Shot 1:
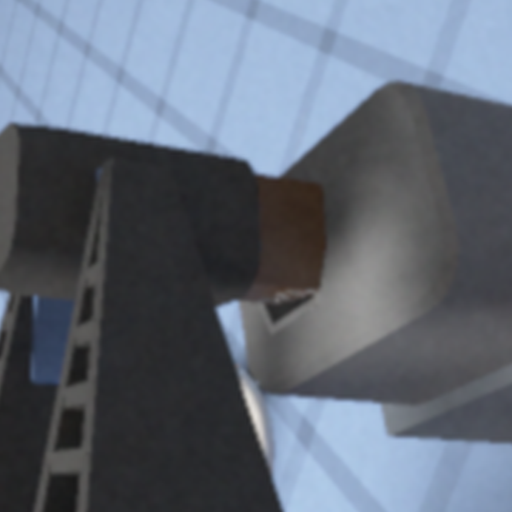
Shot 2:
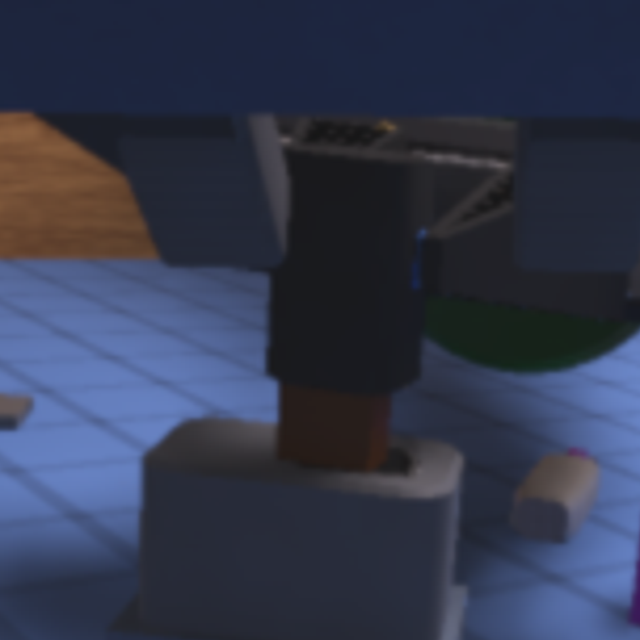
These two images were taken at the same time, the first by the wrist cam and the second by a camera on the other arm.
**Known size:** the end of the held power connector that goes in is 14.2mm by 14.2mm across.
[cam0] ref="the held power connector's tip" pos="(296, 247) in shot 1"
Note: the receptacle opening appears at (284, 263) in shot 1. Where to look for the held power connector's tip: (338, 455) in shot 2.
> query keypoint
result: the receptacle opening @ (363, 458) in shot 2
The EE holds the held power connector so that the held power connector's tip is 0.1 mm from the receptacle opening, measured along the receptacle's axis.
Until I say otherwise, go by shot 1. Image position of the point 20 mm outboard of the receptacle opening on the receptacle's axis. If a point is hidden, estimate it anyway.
(155, 246)
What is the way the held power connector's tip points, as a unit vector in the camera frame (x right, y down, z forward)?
[0.93, 0.14, 0.35]
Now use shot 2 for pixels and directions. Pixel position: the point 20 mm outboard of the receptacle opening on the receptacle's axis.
(372, 324)
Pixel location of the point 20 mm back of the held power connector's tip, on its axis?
(347, 321)
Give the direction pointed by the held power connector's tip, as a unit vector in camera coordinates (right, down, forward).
[-0.10, 0.94, 0.32]
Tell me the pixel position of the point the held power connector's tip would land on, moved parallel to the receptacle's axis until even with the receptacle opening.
(338, 456)
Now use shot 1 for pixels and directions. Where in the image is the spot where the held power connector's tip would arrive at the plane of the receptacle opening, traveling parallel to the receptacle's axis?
(297, 247)
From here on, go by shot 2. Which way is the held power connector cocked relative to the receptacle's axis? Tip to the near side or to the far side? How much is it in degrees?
0°
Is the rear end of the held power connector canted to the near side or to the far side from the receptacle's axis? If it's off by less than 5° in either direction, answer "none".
none
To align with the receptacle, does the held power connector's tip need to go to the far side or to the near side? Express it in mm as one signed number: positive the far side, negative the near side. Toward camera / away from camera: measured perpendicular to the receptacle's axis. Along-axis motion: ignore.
0
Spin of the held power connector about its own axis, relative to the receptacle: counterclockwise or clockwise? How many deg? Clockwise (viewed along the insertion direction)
clockwise, 11°
